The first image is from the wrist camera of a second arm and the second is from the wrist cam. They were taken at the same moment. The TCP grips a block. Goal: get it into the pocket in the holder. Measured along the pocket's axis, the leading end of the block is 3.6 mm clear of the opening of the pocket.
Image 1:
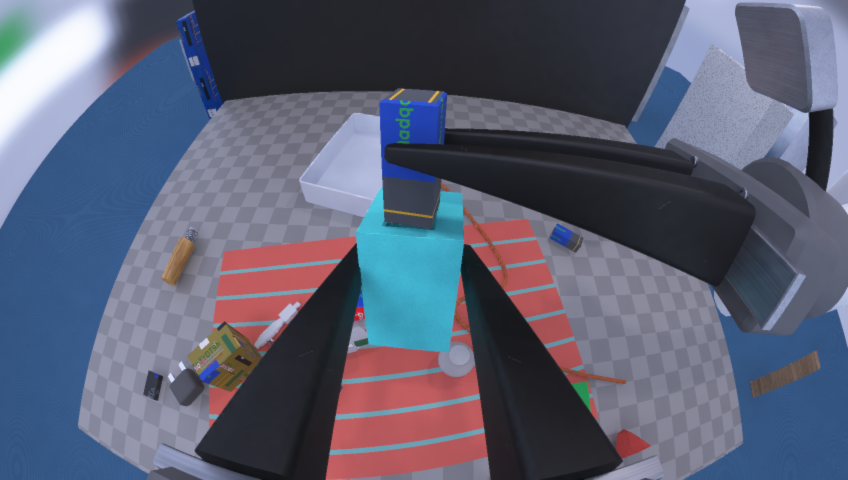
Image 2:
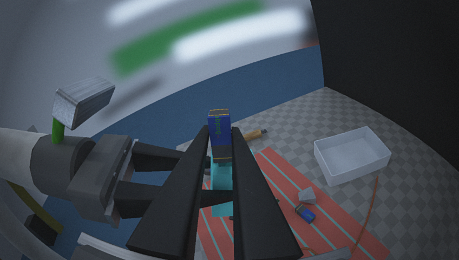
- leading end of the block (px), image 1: (413, 213)
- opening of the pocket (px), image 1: (411, 215)
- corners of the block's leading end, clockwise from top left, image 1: (398, 199), (437, 205), (429, 228), (387, 222)
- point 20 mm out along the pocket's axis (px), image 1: (412, 167)
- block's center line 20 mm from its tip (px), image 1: (414, 165)
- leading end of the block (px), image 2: (223, 157)
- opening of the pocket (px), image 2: (228, 159)
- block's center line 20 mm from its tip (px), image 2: (221, 138)
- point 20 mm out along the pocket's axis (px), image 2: (230, 141)
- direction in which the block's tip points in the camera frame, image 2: [0.06, 0.88, 0.47]
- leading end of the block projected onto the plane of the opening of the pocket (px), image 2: (223, 160)
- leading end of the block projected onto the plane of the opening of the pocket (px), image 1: (413, 221)
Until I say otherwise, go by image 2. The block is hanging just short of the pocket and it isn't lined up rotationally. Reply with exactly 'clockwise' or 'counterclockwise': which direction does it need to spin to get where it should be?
counterclockwise
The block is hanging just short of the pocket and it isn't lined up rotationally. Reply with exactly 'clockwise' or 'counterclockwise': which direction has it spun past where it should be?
clockwise
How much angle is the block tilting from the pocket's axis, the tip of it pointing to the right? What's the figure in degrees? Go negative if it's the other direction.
8
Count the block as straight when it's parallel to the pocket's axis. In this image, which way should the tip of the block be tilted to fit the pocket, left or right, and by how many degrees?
Left, 8 degrees
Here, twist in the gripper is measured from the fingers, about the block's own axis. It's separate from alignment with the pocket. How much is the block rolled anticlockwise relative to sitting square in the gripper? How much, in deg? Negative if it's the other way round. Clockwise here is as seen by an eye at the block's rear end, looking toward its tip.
0
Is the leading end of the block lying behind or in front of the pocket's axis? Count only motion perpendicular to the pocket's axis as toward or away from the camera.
in front
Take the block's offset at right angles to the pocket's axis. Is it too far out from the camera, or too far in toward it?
Too far in toward the camera, 2 mm.
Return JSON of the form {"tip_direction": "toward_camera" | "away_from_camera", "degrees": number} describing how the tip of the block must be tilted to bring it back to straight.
{"tip_direction": "toward_camera", "degrees": 2}
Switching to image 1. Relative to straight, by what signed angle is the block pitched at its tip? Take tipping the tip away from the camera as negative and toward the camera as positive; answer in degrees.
-8°
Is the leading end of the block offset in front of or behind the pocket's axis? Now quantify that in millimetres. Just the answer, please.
5 mm in front
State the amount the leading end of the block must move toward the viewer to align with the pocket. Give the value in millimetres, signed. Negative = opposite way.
-5
